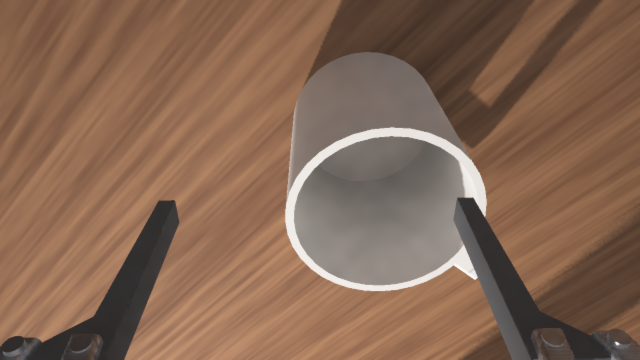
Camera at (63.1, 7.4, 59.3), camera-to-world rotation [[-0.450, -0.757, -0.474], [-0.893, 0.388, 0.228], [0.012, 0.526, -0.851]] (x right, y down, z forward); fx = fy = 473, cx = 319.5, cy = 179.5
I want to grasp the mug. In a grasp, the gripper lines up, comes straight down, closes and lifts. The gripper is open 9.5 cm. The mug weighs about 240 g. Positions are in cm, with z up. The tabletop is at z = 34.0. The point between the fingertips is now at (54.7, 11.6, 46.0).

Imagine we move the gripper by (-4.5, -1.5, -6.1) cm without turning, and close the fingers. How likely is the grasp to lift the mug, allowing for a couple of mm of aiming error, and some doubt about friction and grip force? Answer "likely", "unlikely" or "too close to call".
likely

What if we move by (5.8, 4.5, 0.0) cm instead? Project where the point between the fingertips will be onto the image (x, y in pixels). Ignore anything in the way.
(100, 127)

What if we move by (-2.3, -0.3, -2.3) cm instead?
(348, 216)
